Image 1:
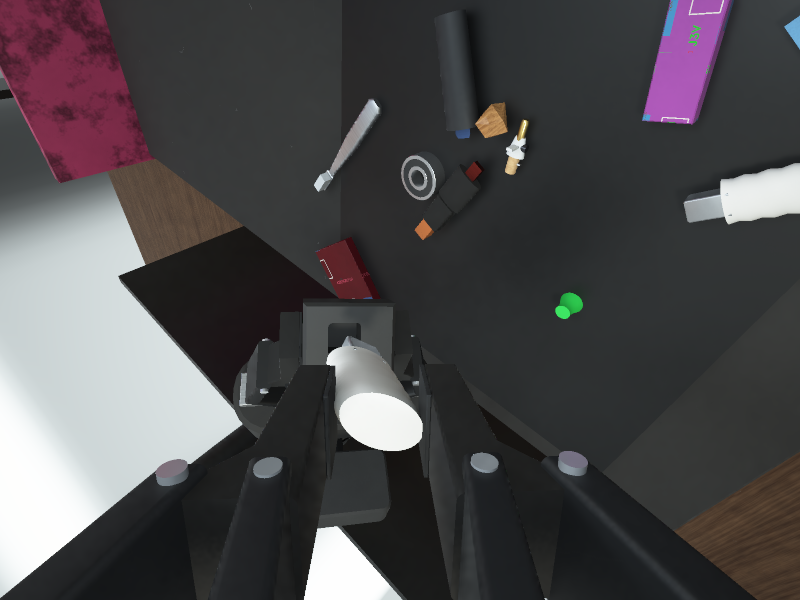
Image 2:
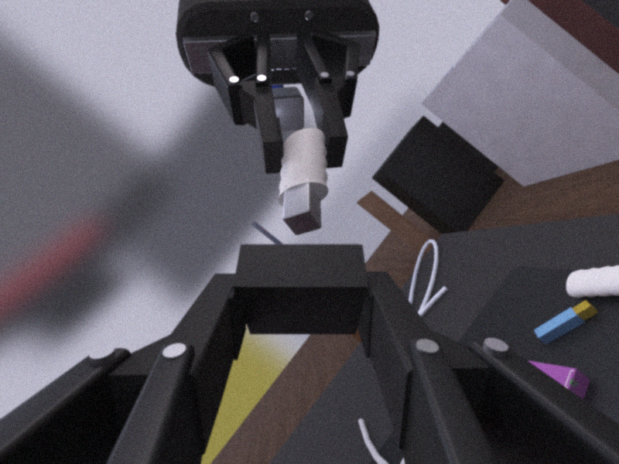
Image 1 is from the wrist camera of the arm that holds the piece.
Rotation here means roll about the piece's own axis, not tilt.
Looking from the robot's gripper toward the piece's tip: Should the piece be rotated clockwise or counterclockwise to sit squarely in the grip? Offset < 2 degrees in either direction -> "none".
Counterclockwise
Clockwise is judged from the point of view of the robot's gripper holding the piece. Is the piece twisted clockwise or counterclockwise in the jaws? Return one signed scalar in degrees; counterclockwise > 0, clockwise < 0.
-27
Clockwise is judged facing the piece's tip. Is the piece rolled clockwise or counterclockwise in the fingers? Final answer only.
Counterclockwise
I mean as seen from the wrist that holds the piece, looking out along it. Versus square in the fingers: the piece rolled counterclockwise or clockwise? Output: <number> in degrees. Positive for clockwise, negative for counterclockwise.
27
